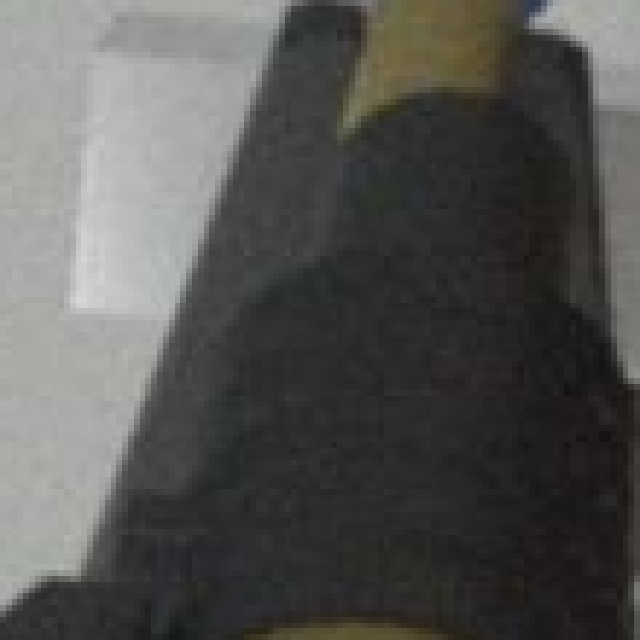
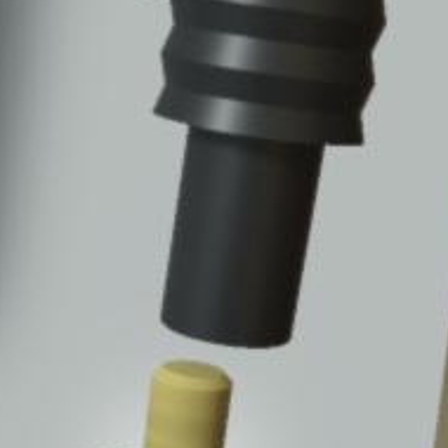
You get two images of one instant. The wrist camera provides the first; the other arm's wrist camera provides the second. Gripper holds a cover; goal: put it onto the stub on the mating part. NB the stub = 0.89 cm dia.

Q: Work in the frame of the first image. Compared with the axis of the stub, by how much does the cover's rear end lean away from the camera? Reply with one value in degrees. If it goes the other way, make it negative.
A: 0

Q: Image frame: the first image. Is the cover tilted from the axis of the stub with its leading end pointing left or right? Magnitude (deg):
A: 2° left

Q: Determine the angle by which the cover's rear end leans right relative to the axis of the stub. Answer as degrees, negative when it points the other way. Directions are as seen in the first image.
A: 2

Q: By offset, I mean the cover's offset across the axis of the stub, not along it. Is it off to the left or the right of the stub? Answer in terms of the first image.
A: right

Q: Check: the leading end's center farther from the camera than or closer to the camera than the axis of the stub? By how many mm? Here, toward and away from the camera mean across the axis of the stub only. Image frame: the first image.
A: 3.2 mm closer

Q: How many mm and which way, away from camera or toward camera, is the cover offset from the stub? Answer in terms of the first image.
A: 3.2 mm toward the camera.
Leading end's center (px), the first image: [451, 195]
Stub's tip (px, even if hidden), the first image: [403, 194]
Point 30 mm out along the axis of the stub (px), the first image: [336, 502]
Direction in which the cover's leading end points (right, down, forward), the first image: [0.10, -0.53, 0.84]
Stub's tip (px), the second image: [193, 368]
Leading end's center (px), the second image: [225, 330]
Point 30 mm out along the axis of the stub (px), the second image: [228, 90]
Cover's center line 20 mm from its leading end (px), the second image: [254, 149]
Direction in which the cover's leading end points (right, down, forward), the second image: [-0.14, 0.96, 0.26]
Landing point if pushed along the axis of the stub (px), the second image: [220, 365]
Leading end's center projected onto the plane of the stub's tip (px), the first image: [459, 159]
